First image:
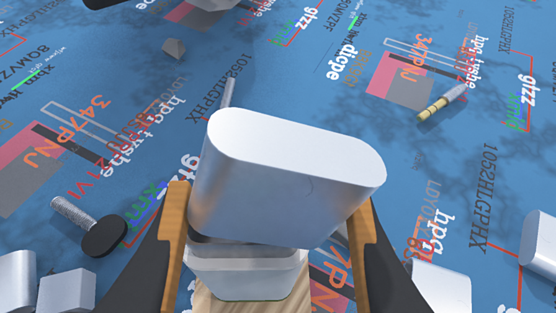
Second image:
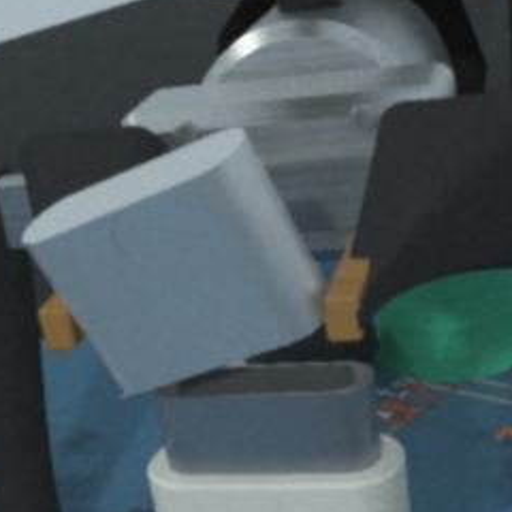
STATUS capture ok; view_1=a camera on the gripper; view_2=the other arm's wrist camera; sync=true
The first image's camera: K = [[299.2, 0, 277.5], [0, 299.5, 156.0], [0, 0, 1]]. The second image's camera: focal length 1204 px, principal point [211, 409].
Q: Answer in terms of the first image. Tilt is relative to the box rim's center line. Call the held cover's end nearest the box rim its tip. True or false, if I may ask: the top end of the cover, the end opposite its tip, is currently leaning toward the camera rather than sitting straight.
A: False
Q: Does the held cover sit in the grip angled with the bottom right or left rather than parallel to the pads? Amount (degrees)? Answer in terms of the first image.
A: 18 deg left
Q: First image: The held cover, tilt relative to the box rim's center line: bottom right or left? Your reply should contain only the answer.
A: Left
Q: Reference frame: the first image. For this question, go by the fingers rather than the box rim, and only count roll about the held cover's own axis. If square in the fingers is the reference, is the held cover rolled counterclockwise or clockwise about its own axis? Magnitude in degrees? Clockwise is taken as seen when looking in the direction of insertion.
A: 2 deg counterclockwise
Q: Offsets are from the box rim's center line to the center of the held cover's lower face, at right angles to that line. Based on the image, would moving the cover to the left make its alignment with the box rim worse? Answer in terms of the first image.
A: No
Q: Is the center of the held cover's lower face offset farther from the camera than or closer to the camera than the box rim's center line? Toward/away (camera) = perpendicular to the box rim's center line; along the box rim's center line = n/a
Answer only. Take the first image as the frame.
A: Closer
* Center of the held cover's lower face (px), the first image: [260, 219]
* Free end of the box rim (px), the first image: [241, 225]
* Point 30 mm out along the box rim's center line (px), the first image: [231, 173]
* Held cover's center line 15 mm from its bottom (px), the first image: [279, 187]
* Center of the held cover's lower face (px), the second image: [224, 344]
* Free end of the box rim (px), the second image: [261, 379]
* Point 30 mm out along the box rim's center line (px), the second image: [234, 193]
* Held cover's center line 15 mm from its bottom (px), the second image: [177, 266]
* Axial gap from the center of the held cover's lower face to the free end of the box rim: 6.1 mm
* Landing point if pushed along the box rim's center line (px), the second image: [230, 379]
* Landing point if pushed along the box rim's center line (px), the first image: [260, 227]
